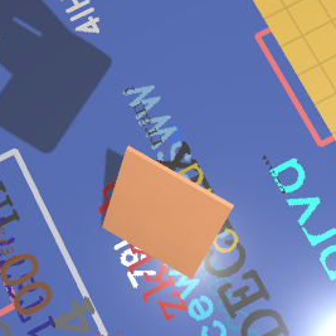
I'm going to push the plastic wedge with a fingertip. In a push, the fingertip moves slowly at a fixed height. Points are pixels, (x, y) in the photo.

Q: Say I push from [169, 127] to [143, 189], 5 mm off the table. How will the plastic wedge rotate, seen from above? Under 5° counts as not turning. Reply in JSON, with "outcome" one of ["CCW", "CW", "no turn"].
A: {"outcome": "CCW"}
